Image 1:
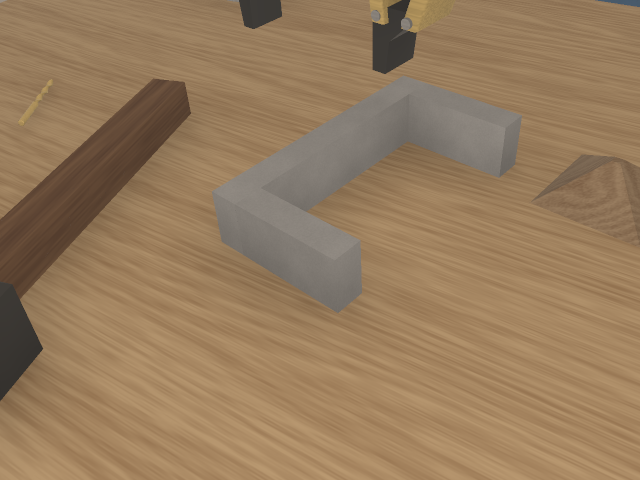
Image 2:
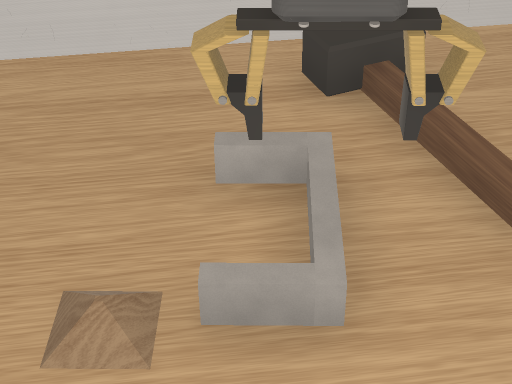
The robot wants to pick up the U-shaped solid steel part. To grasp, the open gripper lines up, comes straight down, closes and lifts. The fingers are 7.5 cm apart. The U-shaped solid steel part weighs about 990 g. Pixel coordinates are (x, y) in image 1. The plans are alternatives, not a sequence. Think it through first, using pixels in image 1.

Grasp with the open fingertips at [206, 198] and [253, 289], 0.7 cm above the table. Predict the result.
Way in: clear.
The fingers overlap it by 2.4 cm from their tips.
They meet a corner or a slope.
That's too steep for friction to hold.
Answer: It slips out as the fingers close.

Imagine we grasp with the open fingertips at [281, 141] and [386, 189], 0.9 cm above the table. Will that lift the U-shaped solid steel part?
Way in: clear.
The fingers overlap it by 2.1 cm from their tips.
Width at the pads: 1.5 cm
Once gripped, the pads press on it head-on.
Weight: about 990 g
Center of mass: [356, 168], 1.7 cm horizontally from the middle of where it's gripped
The pads can hold that.
Answer: Yes

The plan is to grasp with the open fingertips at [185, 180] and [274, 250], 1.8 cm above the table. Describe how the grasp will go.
Way in: a finger hits the U-shaped solid steel part at [290, 219].
Answer: A finger hits the U-shaped solid steel part on the way in.
